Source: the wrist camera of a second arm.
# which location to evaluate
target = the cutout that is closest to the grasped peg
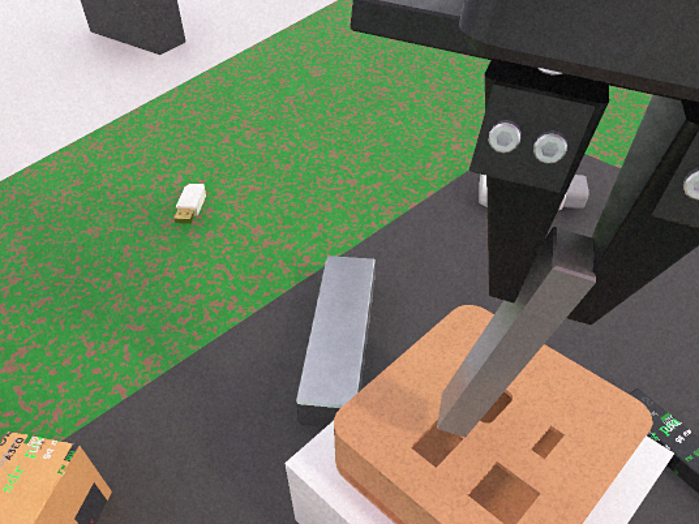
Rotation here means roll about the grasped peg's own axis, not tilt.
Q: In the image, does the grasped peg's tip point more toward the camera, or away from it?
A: away

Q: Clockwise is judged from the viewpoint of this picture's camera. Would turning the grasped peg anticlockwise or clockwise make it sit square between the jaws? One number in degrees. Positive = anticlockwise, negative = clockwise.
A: -6.2
